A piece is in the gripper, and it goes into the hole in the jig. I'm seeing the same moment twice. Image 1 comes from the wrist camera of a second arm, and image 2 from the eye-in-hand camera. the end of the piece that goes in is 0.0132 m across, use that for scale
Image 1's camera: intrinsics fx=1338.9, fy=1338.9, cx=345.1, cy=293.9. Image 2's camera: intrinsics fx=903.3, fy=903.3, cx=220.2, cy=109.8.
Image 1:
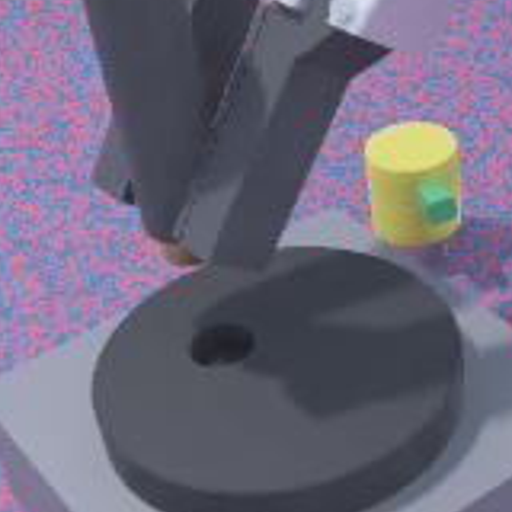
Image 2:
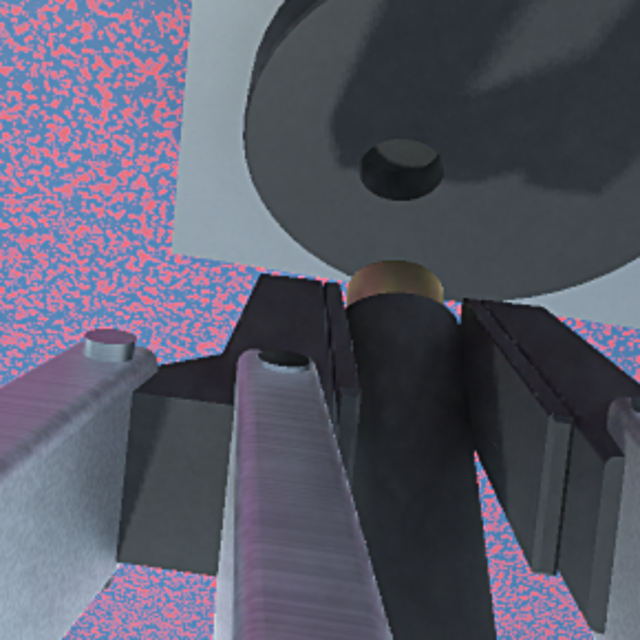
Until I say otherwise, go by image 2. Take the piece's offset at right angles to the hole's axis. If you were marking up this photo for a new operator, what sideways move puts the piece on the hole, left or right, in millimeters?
Right, 2 mm

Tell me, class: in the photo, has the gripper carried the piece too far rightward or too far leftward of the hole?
It has carried it too far leftward.

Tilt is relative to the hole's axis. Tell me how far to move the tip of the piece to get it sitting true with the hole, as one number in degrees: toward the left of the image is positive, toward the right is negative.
-2°

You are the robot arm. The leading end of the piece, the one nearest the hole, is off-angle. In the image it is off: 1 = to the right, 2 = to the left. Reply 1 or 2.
2

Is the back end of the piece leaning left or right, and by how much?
Right, 2°

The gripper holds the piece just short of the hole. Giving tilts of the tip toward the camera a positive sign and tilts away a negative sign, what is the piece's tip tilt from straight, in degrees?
+2°
